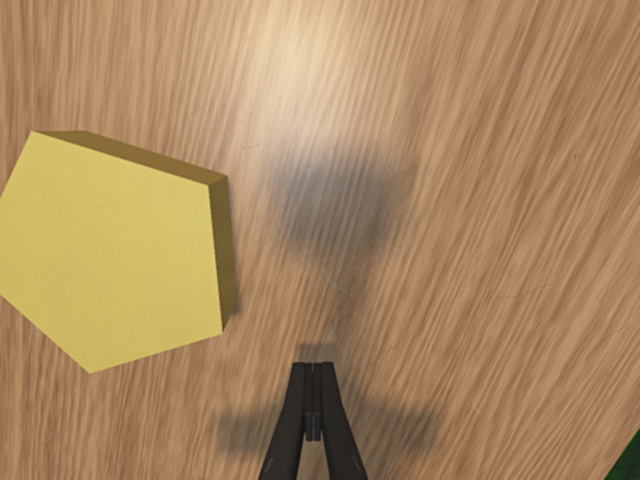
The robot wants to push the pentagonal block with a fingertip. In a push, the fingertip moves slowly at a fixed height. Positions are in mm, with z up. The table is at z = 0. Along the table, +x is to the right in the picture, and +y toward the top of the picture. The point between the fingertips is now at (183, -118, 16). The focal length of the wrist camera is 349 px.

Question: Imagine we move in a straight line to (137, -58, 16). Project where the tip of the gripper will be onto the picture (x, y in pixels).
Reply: (149, 203)

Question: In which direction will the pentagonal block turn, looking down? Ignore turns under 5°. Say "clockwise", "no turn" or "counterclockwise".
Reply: counterclockwise

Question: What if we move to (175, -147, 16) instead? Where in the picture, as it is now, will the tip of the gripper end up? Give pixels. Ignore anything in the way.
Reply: (290, 442)

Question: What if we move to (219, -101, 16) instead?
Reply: (422, 332)
